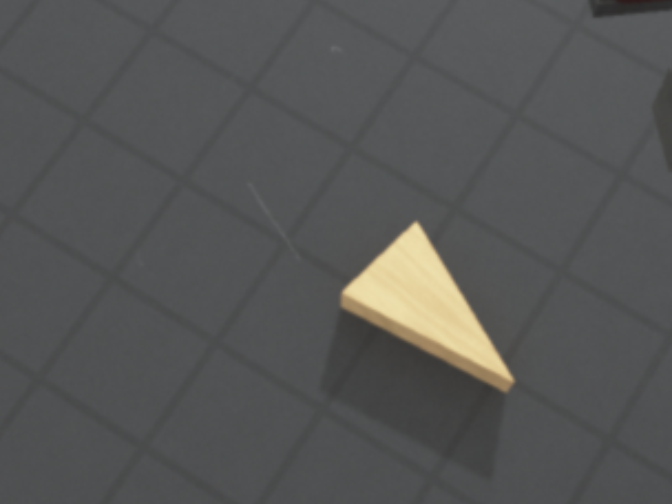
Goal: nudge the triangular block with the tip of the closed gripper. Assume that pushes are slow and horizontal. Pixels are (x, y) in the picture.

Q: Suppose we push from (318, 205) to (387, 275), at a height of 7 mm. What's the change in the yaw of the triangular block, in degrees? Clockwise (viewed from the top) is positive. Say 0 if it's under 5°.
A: 0
